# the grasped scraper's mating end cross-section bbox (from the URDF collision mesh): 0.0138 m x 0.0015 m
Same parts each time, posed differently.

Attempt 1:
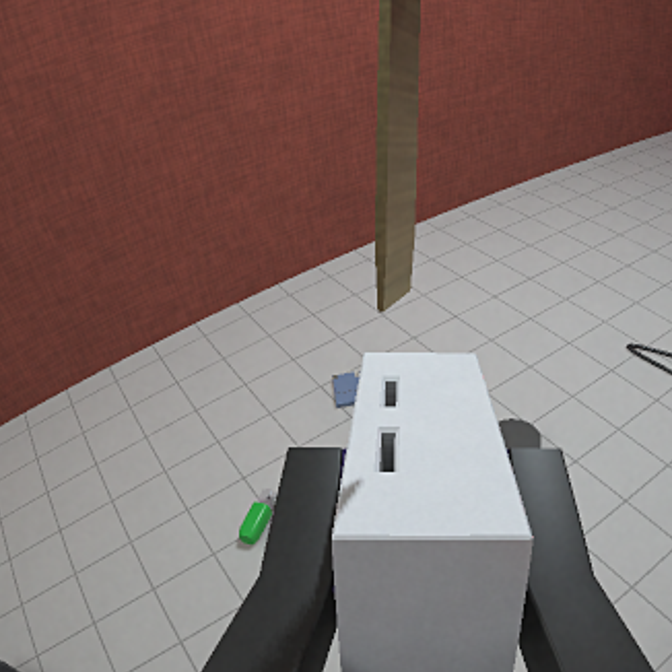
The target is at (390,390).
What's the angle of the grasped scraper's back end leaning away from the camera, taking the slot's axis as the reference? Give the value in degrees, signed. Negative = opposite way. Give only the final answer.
0
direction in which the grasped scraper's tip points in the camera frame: [-0.02, 0.91, 0.41]

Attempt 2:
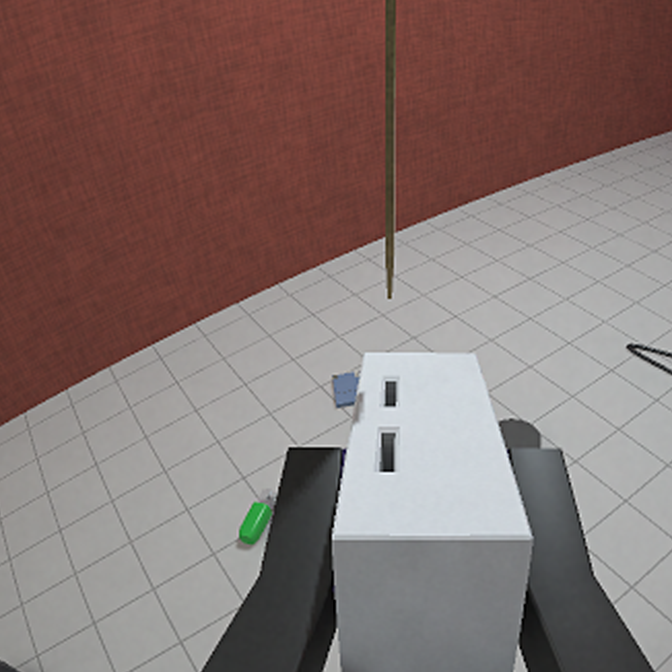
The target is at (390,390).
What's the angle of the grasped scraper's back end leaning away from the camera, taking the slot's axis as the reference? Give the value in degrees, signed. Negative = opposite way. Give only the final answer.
0
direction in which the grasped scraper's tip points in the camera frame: [0.00, 0.91, 0.41]

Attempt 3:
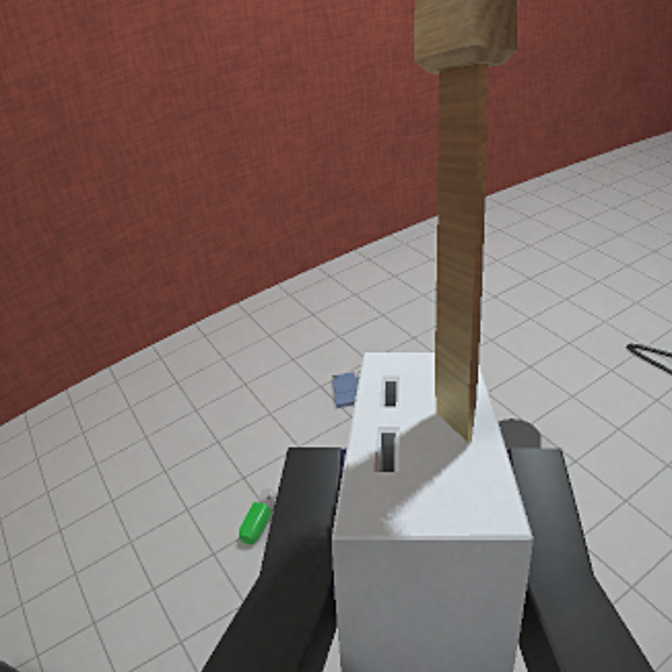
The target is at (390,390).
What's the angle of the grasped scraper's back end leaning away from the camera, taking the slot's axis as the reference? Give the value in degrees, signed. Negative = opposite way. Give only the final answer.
0
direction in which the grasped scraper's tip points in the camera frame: [0.00, 0.91, 0.41]

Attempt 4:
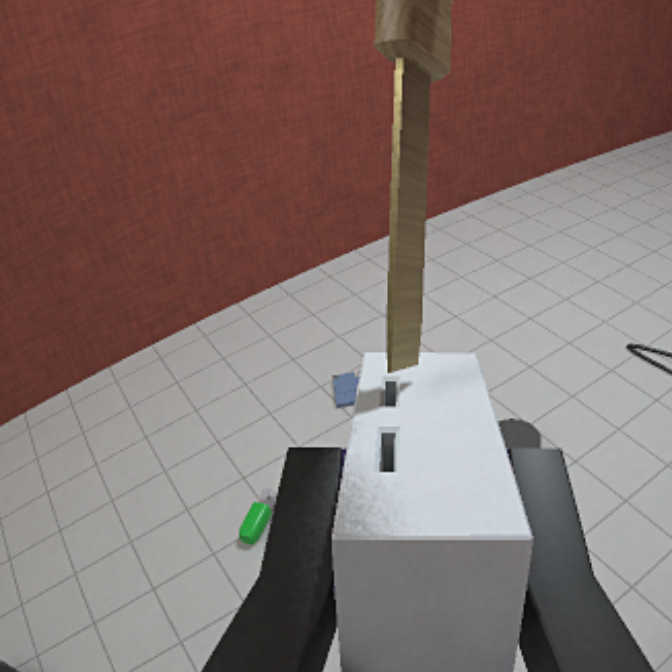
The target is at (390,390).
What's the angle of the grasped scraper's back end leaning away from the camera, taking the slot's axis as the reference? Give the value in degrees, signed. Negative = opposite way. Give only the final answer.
+12
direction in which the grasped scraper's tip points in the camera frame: [-0.03, 0.98, 0.22]
